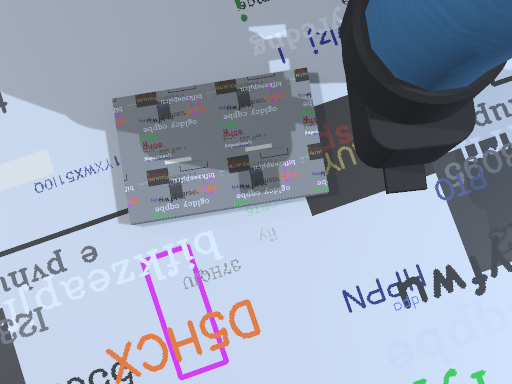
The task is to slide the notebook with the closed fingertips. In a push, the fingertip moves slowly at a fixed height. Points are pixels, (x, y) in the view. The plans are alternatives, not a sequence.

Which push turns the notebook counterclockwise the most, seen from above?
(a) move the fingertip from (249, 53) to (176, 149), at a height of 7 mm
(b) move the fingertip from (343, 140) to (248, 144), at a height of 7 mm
(a)
